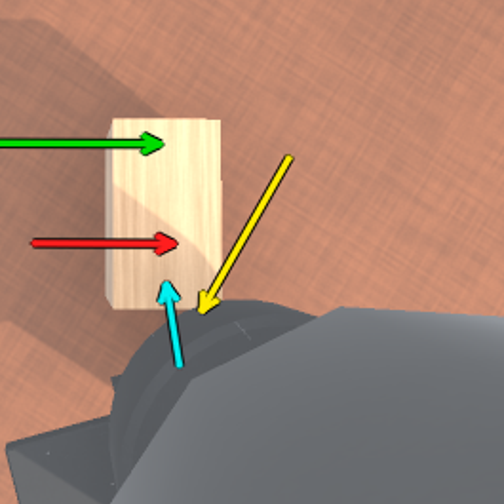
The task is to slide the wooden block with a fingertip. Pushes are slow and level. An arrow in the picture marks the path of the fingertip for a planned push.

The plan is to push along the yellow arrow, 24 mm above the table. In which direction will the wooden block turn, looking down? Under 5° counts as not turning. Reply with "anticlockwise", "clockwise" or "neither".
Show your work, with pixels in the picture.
The push goes from [289, 158] to [202, 310].
In the picture, it goes mostly down.
The center of mass is at [157, 215].
The push's line passes right of the center of mass.
Pushing down, right of the center of mass, turns it clockwise.
Answer: clockwise
